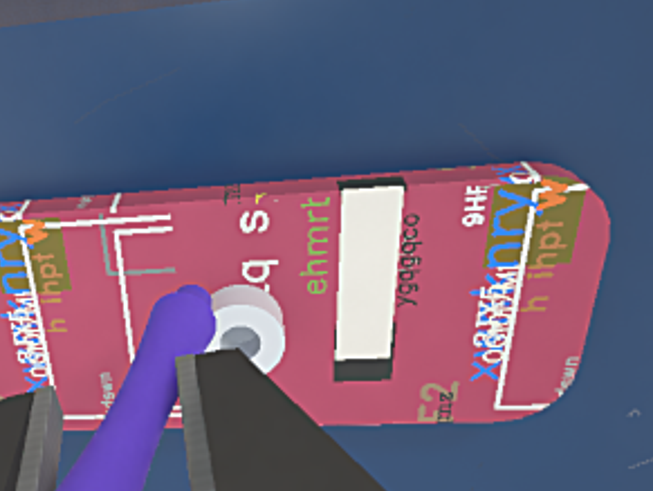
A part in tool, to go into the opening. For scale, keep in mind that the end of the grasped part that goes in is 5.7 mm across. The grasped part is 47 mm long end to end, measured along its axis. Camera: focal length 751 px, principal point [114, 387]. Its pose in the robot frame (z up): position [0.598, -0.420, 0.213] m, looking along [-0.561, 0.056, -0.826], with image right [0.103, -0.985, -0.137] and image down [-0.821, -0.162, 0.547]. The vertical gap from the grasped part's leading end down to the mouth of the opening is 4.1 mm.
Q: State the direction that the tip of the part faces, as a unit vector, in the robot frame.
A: [0.08, -0.17, -0.98]

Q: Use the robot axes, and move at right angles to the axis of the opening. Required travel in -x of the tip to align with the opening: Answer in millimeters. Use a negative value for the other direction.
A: 7.9

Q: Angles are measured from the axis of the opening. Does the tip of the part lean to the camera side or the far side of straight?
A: It leans to the camera side, by 3.3°.

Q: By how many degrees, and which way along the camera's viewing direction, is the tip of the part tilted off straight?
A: 3.3° toward the camera

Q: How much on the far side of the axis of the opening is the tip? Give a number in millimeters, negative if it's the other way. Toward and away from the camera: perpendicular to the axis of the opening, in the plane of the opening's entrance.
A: -9.0

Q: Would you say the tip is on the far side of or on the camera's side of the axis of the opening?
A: camera's side

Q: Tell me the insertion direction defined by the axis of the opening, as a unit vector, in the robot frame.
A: [0.00, 0.00, -1.00]

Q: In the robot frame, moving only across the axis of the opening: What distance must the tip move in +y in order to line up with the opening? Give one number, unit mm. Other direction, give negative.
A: -8.3

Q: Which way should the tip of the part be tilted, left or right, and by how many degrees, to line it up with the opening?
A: Left, 10.5 degrees

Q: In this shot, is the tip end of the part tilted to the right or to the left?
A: It's tilted to the right.

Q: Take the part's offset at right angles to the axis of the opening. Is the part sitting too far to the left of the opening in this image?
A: Yes

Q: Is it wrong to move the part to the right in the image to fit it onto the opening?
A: No
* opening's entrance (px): [240, 343]
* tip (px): [193, 301]
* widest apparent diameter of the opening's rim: 41 px
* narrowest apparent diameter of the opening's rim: 35 px
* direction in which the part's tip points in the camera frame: [0.31, -0.58, 0.76]
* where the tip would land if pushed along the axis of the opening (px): [194, 288]
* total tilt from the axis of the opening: 11.1°
